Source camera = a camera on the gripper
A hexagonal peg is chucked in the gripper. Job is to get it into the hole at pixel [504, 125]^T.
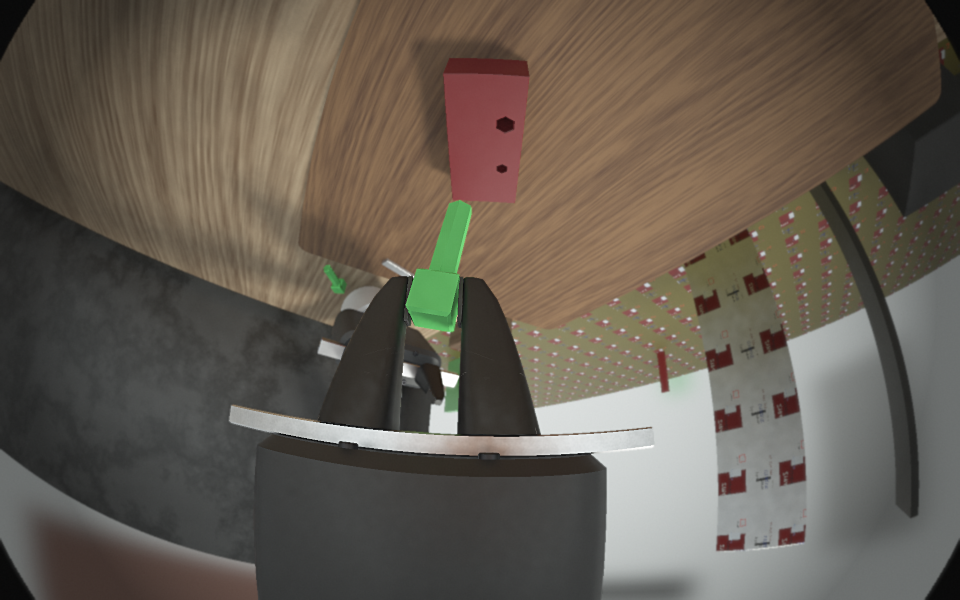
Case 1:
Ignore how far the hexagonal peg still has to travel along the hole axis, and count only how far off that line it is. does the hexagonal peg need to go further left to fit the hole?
no

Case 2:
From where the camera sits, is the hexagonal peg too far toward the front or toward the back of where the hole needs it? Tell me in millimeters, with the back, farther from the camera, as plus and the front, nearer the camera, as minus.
-10.4 mm

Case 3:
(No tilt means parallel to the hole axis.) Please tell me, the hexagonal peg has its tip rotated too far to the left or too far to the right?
Too far to the right.
